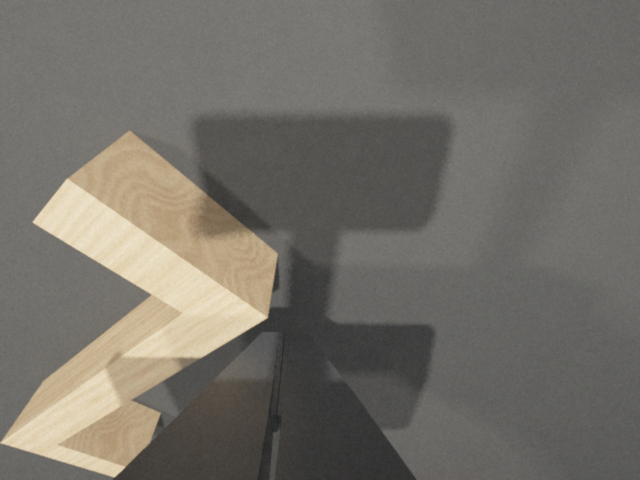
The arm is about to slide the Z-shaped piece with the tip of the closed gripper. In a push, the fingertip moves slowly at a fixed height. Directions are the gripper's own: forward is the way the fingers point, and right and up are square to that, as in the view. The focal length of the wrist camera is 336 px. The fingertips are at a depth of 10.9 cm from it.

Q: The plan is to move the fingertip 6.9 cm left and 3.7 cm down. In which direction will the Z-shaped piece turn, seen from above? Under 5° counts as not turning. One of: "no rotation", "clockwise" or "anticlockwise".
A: no rotation

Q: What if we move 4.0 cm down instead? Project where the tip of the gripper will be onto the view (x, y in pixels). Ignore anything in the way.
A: (290, 401)

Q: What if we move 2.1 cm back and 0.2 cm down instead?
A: (280, 406)

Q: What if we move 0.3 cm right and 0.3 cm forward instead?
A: (295, 333)

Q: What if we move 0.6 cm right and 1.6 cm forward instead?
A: (304, 301)
